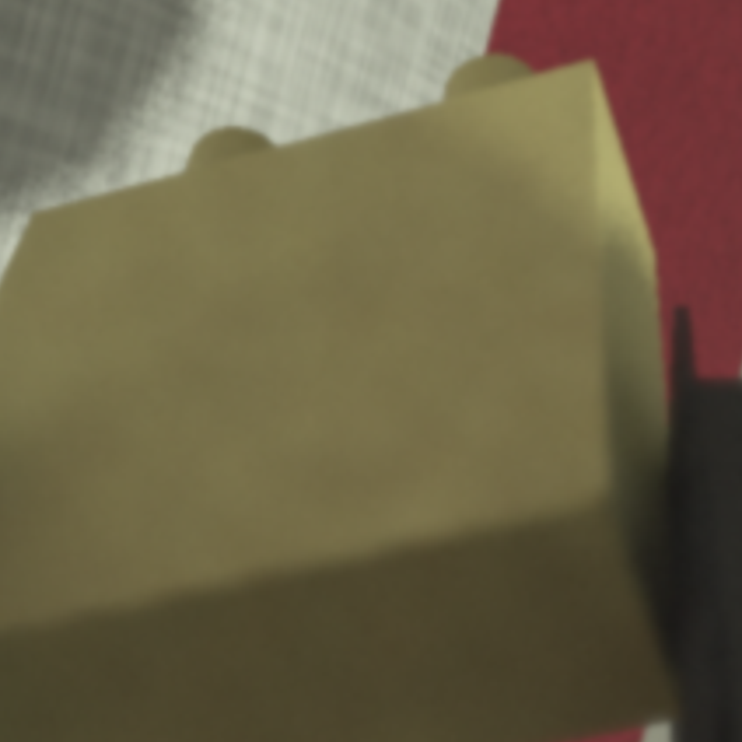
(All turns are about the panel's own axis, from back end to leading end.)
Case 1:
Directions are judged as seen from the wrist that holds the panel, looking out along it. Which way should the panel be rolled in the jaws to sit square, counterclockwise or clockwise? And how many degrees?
clockwise, 17°
